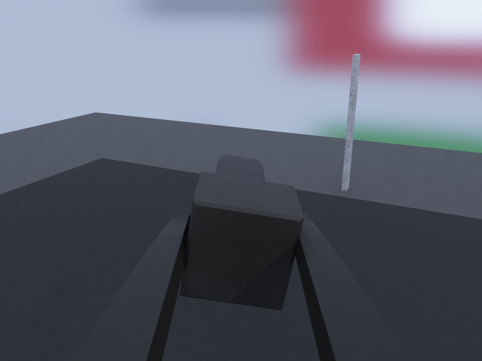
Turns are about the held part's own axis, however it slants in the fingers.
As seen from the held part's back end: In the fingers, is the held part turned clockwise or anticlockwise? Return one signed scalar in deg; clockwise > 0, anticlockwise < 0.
10
